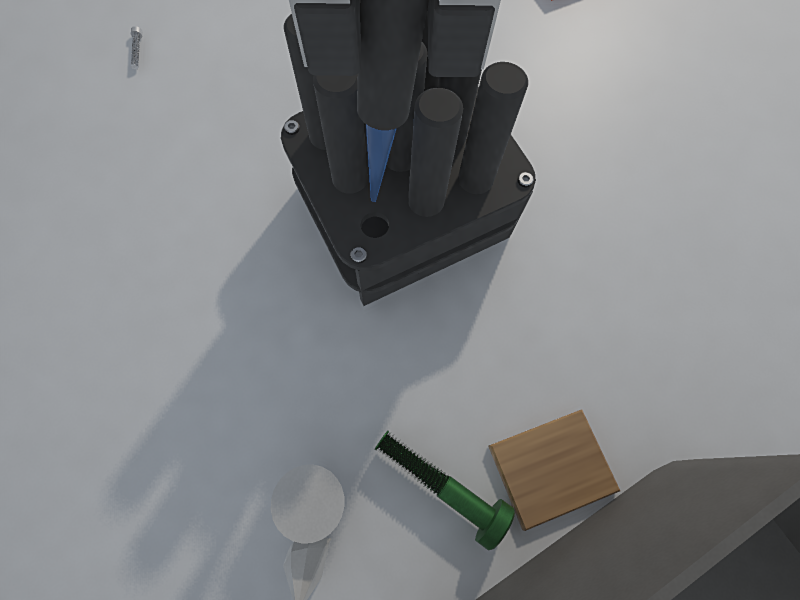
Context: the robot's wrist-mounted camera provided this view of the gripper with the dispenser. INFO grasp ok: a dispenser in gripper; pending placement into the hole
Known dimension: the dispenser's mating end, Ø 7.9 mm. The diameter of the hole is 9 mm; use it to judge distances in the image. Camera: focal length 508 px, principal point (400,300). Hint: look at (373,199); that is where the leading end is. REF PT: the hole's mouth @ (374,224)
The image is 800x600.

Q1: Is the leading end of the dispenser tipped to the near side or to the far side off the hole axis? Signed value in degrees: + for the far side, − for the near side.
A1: -0.4
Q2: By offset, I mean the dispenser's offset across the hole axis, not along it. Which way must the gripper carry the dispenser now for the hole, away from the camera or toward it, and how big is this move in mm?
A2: Toward the camera, 1.3 mm.
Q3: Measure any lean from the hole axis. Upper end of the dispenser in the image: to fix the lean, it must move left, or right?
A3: left
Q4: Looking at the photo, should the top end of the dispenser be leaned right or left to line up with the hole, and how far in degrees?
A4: Left, 4.8°
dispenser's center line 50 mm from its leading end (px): (387,70)
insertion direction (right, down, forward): [-0.02, 0.32, 0.95]
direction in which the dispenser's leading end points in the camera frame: [-0.10, 0.33, 0.94]
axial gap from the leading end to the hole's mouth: 0.0133 m
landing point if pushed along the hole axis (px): (374,221)
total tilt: 4.8 degrees
